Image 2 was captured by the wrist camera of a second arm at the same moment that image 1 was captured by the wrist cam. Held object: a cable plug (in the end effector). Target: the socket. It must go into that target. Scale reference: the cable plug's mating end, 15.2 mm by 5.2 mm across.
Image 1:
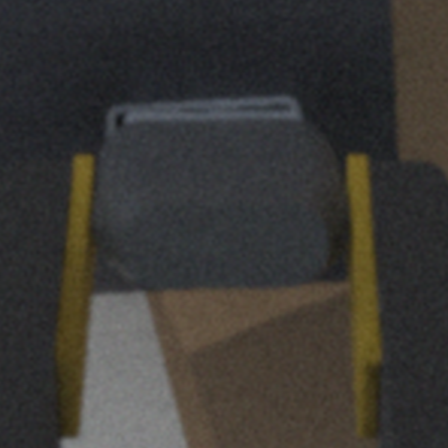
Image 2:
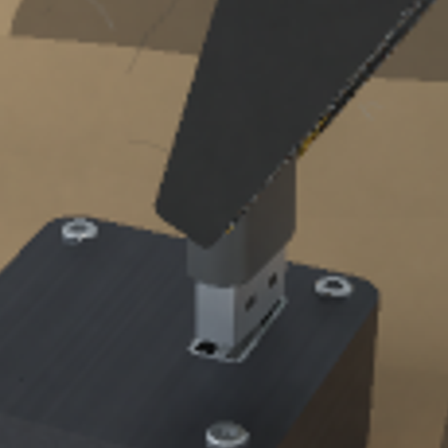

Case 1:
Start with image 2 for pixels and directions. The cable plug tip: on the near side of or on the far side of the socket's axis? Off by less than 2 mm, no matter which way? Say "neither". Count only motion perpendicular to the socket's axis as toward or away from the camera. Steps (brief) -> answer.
Image 2: tip at x=240, y=317, socket at x=238, y=324
Image 1: tip at x=213, y=140, socket at x=204, y=139
Let g be the gap along the axis, d the offset away from image 2's camera, and s the offset to the right in image 2
s ≈ 0.2 mm
In image 2 it looks 0.9 mm out along the axis: 0.85 g + 0.52 d = 0.9
In image 1 it looks 0.8 mm across the axis (right is positive): 0.89 d + 0.45 s = 0.8
Solving: g = 0.6 mm, d = 0.8 mm
Answer: neither
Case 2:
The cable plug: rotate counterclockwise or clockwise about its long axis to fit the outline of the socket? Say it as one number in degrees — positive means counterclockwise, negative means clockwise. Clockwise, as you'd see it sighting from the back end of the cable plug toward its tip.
3
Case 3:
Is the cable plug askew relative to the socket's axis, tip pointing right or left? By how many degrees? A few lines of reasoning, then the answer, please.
Tip at x=240, y=317
10 mm back along its center line: x=241, y=243
If it were straight, that would be at x=244, y=246
The difference has a component of 2.4 px left
At about 8.45 px/mm, that's 2.4 / 8.45 = 0.3 mm
Its back end leans asin(0.3 / 10) = 2° that way, so its tip points right
Answer: right, 2 degrees
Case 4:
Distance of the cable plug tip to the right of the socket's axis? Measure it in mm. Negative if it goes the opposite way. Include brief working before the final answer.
Tip at x=240, y=317, socket at x=238, y=324
Gap along the axis ≈ 0.6 mm
Pushed straight in, it lands at x=240, y=321
Its miss has a component of 1.7 px right
Scale that way ≈ 8.31 px/mm
Offset = 1.7 / 8.31 = 0.2 mm
Answer: 0.2
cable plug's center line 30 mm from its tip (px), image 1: x=224, y=240
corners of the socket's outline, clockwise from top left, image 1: x=114, y=112, x=291, y=103, x=294, y=166, x=117, y=175
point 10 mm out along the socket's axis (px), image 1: x=202, y=174
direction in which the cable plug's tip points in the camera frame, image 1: [-0.04, -0.04, 1.00]
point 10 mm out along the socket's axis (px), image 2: x=242, y=253
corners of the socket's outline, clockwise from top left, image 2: x=240, y=289, x=283, y=299, x=237, y=361, x=193, y=350
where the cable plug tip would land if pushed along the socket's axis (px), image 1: x=213, y=138
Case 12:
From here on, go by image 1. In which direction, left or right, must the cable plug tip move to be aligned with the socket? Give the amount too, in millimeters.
left, 0.8 mm
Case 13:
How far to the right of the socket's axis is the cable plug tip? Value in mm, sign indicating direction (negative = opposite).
0.8
